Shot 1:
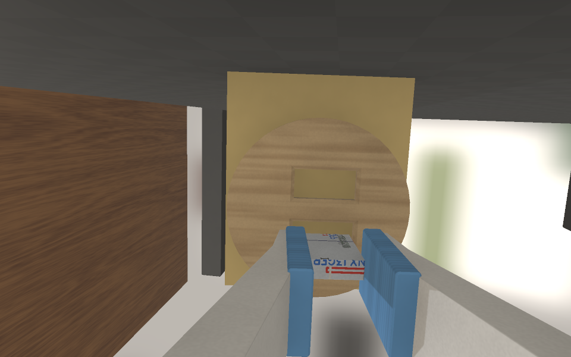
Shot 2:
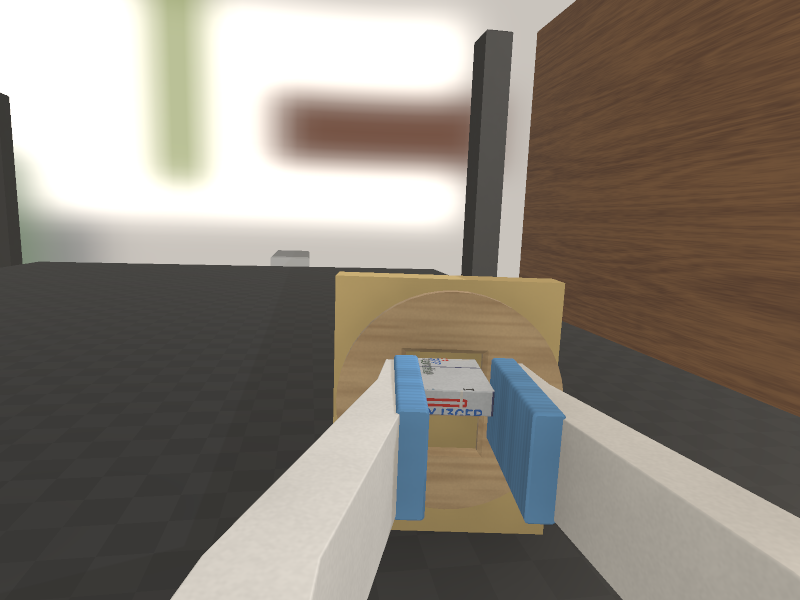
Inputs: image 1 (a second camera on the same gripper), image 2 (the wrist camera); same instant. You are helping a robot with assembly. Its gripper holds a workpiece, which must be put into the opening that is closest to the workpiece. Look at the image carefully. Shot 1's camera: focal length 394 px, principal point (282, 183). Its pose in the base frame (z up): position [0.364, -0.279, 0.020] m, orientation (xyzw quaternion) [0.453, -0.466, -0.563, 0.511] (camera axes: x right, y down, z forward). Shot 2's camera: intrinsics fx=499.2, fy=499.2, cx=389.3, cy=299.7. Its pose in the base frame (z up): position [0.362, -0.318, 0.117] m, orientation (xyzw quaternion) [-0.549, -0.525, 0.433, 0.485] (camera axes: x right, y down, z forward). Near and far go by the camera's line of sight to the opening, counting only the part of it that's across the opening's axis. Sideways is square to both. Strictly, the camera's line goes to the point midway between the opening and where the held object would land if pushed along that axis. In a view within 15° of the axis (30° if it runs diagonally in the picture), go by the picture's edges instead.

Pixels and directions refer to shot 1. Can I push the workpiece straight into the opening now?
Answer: Yes. It's lined up and straight, so push it straight in.
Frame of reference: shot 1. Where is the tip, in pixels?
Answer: (324, 241)
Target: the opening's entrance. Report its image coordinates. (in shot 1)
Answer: (322, 237)
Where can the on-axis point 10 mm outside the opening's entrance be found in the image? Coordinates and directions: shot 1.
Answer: (325, 244)
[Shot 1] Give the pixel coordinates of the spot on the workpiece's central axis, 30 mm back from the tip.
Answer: (333, 268)
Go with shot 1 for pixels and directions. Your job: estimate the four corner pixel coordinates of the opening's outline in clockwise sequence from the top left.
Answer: (292, 221), (354, 223), (352, 252), (291, 250)
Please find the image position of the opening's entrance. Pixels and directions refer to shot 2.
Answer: (444, 371)
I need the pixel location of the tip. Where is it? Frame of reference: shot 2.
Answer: (443, 368)
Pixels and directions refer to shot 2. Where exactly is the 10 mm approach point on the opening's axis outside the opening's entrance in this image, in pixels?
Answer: (447, 381)
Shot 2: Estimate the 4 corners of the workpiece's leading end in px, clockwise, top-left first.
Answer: (412, 357), (475, 359), (473, 379), (412, 377)
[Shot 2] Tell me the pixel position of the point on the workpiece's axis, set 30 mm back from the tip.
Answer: (455, 400)
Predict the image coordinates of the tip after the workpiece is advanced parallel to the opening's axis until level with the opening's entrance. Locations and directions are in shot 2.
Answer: (442, 367)
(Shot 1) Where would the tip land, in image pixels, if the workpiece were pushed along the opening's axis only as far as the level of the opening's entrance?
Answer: (323, 240)
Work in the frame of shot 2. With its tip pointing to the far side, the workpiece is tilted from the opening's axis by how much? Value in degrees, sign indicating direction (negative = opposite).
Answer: 0
